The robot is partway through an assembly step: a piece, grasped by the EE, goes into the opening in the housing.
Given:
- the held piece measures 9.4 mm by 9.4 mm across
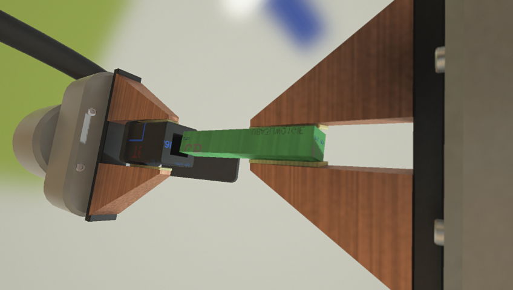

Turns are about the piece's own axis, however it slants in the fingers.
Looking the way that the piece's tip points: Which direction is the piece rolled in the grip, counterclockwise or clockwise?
Clockwise
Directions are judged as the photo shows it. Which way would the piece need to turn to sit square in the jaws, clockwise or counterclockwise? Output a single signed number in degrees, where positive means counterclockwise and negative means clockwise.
+14.4
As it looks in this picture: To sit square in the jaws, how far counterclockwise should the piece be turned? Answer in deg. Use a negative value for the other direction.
+14.4
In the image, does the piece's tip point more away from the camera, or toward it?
Away
